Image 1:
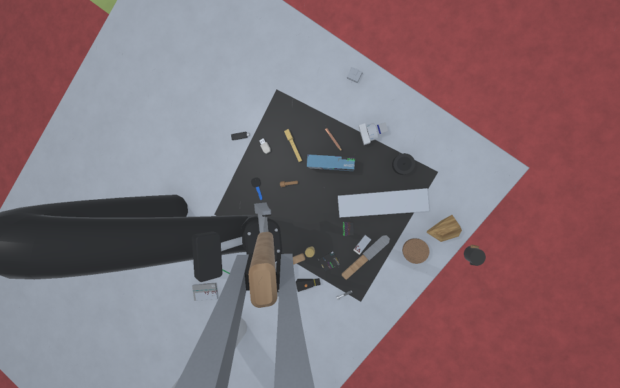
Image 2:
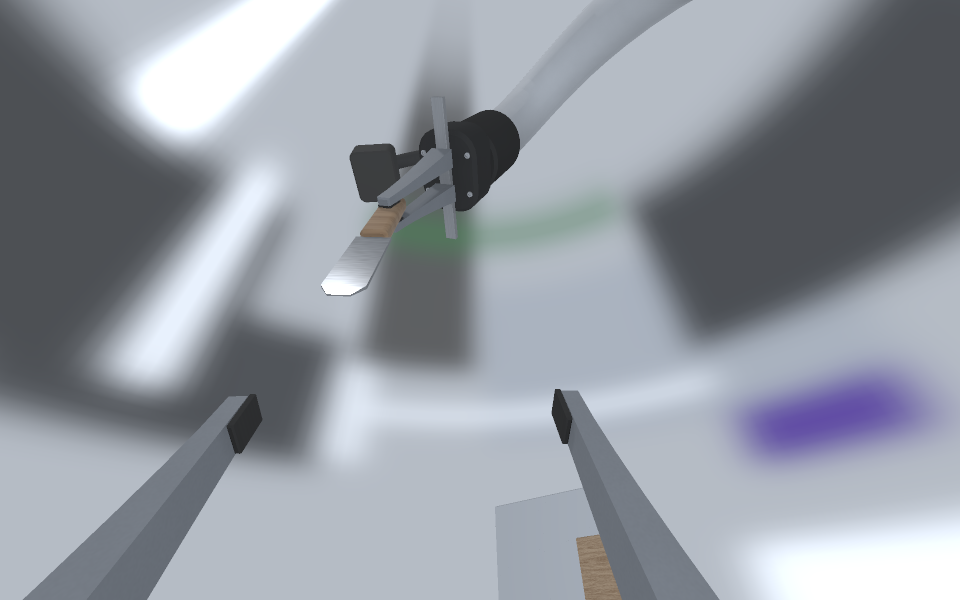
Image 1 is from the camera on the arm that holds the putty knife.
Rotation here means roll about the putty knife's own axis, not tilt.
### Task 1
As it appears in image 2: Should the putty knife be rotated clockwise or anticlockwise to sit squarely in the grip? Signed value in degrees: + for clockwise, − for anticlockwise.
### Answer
-4
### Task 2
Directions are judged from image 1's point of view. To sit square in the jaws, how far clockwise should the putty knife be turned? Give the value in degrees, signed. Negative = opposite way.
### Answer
4
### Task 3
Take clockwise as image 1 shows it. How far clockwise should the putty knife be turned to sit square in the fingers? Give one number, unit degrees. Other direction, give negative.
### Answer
4
